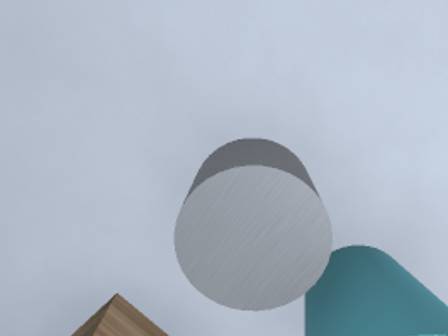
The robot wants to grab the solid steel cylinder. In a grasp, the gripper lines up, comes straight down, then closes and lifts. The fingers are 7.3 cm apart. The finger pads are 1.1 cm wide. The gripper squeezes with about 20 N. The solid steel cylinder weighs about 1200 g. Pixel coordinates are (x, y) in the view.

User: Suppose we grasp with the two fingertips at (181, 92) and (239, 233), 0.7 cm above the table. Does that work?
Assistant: No
